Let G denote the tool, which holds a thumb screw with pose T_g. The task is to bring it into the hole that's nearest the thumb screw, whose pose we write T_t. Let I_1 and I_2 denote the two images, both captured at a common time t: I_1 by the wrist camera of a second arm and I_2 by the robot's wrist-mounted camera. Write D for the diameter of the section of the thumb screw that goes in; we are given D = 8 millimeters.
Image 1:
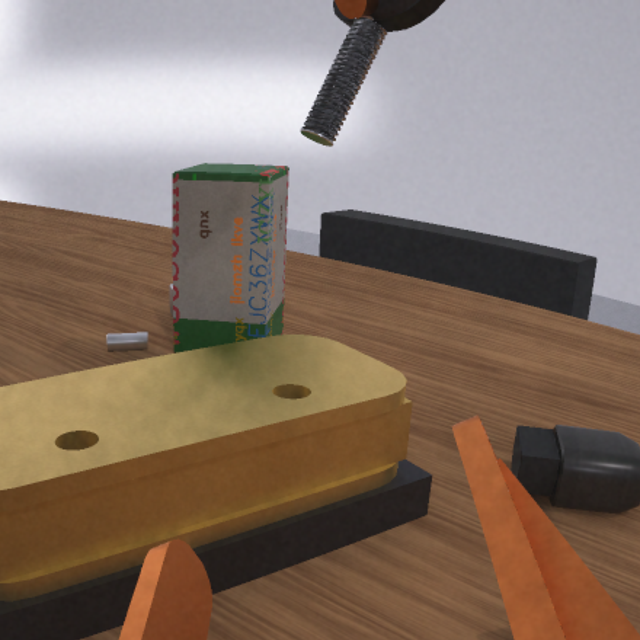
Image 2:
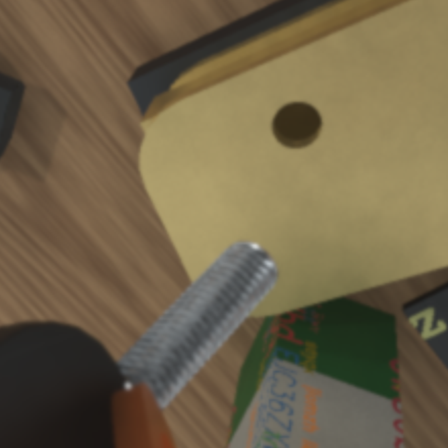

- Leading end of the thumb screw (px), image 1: (316, 138)
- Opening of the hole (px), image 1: (291, 391)
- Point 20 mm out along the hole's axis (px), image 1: (294, 309)
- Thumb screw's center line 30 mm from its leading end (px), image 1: (373, 20)
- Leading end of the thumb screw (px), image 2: (252, 264)
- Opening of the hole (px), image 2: (296, 125)
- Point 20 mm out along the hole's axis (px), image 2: (289, 168)
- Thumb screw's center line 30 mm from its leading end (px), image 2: (118, 408)
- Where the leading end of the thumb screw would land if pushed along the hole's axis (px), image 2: (283, 112)
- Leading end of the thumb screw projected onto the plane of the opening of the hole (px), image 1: (304, 395)
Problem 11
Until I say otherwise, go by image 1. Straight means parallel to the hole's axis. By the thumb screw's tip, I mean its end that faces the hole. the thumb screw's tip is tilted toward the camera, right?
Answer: yes
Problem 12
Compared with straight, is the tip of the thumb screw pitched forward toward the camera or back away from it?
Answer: The tip is pitched forward toward the camera.
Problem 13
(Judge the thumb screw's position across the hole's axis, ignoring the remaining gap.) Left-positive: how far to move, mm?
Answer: 3.0 mm
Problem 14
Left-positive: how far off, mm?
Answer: -3.0 mm
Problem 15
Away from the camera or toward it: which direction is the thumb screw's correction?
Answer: Away from the camera.
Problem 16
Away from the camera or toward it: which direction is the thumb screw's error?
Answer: Toward the camera.
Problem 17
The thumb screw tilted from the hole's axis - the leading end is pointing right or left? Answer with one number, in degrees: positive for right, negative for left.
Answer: -22
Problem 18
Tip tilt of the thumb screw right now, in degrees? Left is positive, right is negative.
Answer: +22°
